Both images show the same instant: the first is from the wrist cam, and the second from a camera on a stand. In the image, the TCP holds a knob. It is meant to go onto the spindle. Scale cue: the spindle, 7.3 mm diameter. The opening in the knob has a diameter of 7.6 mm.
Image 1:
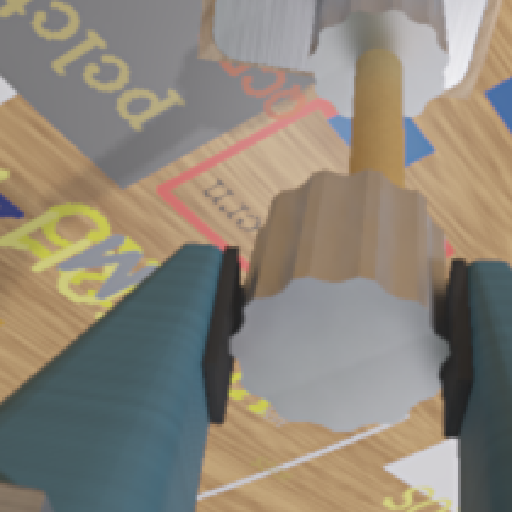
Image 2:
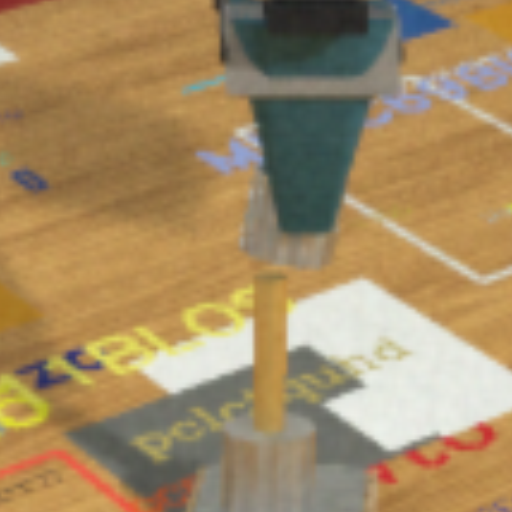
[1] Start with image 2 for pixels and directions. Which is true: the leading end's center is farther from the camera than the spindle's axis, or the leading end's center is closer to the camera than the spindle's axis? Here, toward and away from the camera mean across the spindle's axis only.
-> farther

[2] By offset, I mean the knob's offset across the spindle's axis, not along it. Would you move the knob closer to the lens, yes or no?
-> Yes

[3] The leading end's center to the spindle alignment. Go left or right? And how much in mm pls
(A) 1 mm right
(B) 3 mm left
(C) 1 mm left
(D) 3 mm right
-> B

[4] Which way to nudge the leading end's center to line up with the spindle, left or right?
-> left

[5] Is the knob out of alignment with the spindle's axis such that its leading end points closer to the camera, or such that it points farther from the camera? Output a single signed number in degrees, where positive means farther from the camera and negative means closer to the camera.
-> -2

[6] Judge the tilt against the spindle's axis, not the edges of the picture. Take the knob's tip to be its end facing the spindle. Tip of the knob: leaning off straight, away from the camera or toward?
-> Toward

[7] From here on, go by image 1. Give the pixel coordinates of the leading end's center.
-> [350, 246]

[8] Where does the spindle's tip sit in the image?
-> [374, 241]

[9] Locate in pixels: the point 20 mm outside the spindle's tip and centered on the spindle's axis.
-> [369, 379]

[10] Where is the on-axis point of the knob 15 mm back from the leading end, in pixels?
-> [341, 334]

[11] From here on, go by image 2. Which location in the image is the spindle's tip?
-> [270, 276]

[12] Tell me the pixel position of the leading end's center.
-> [285, 255]

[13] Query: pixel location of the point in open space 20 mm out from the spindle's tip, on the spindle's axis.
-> [271, 190]

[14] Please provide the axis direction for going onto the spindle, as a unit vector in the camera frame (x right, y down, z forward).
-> [-0.02, 0.99, 0.16]

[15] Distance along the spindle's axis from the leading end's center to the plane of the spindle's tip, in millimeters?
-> 4 mm

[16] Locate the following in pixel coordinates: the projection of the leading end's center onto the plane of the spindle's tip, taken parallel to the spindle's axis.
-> [285, 273]

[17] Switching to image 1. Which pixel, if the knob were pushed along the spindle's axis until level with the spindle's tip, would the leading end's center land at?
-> [352, 220]
